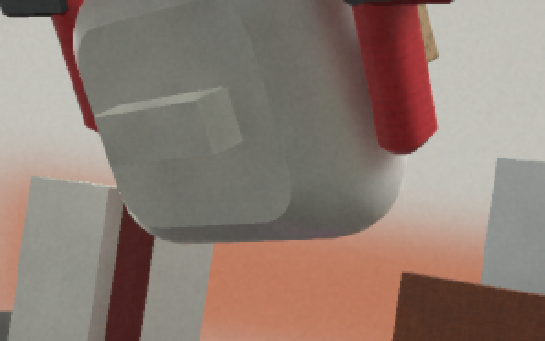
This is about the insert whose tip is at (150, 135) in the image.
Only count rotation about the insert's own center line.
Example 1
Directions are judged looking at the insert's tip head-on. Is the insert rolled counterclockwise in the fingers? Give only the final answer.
Yes
